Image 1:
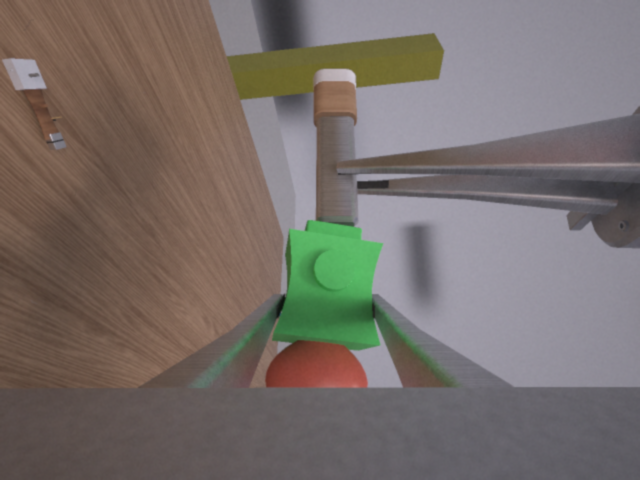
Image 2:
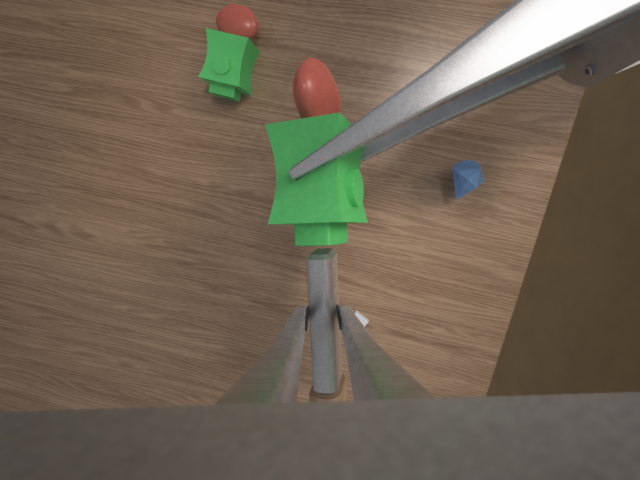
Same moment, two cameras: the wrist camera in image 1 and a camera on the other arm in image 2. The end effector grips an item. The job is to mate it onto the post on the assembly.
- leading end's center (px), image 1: [331, 230]
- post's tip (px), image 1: [337, 225]
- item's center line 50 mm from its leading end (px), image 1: [321, 338]
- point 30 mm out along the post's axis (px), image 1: [338, 286]
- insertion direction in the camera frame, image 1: [0.00, -0.92, 0.40]
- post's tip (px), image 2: [321, 251]
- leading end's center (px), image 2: [322, 244]
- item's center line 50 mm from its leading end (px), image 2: [319, 135]
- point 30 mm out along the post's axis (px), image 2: [318, 184]
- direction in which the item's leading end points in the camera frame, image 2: [0.03, 1.00, 0.02]
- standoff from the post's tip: 2.8 mm
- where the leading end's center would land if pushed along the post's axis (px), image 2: [322, 250]
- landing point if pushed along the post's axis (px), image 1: [331, 225]

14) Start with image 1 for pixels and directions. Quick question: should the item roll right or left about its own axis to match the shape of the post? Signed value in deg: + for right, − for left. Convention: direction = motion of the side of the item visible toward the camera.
-10

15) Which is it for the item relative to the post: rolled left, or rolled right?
right

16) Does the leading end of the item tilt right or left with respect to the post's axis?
right

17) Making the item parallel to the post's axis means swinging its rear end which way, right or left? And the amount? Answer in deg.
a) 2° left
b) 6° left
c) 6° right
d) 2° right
c

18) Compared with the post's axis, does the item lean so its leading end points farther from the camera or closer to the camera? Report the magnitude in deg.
0°

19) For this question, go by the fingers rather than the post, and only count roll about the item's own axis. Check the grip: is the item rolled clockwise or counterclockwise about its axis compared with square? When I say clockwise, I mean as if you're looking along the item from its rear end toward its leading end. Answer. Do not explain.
clockwise

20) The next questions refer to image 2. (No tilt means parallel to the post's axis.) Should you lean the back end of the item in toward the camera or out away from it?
toward

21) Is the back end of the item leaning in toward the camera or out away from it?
away

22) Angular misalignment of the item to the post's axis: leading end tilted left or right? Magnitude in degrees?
left, 1°

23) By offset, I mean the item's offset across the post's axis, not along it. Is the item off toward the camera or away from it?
away
